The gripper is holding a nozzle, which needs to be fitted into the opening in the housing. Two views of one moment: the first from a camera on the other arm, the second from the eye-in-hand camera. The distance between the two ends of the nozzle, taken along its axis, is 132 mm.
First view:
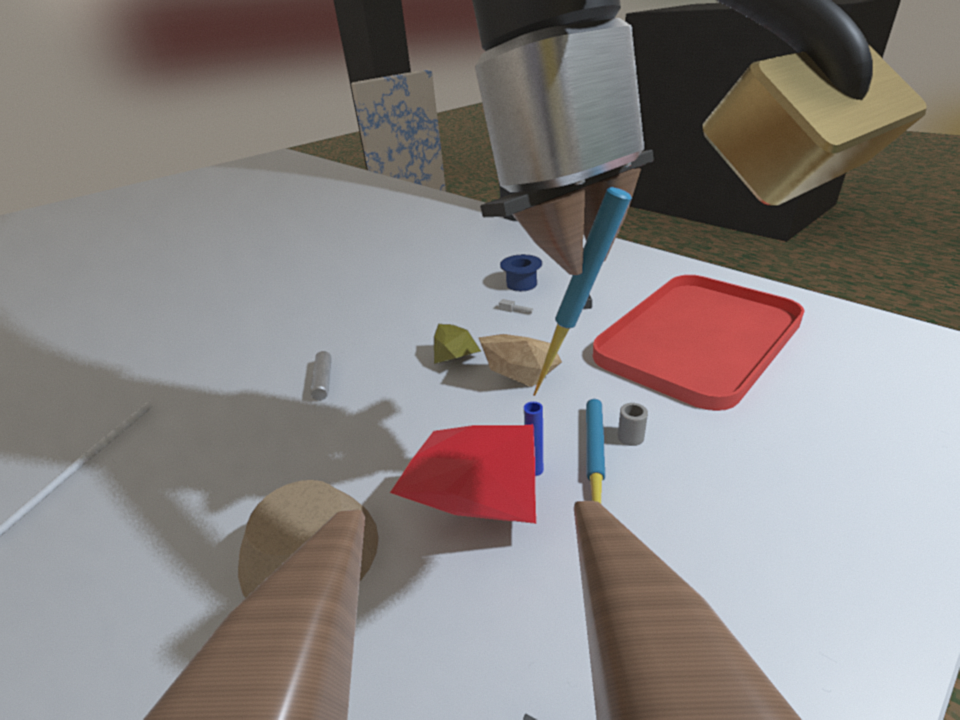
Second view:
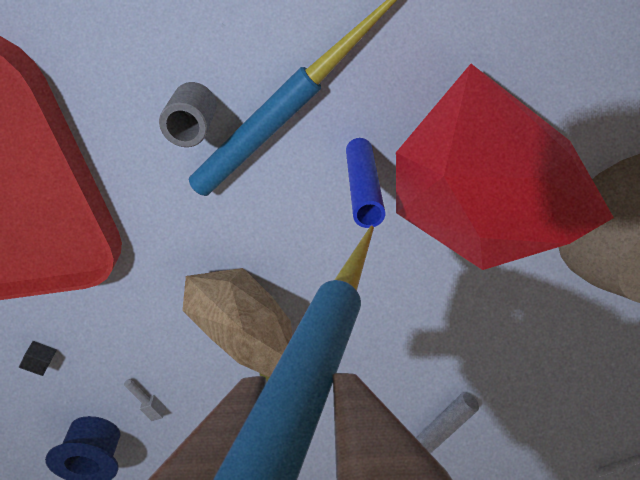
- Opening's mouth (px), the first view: (533,407)
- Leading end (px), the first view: (534,395)
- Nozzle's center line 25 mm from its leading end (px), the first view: (547,364)
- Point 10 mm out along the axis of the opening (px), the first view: (532,395)
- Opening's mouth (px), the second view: (369,214)
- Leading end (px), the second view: (371,227)
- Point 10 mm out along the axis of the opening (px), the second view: (371,229)
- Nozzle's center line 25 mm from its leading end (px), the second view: (359,255)
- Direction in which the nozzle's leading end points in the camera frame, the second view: [0.25, -0.38, 0.89]
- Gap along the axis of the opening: 11 mm
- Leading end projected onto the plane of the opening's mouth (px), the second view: (369,212)
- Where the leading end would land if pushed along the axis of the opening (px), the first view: (534,408)
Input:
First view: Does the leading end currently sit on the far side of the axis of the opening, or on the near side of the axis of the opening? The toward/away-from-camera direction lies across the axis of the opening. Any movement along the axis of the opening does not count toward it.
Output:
Near side
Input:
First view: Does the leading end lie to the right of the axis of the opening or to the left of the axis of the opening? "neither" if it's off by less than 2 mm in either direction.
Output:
neither
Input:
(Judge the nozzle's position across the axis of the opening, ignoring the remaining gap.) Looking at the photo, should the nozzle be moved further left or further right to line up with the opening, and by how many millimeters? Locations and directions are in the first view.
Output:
Further left, 1 mm
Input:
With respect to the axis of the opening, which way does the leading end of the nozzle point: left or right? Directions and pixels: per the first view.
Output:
Left
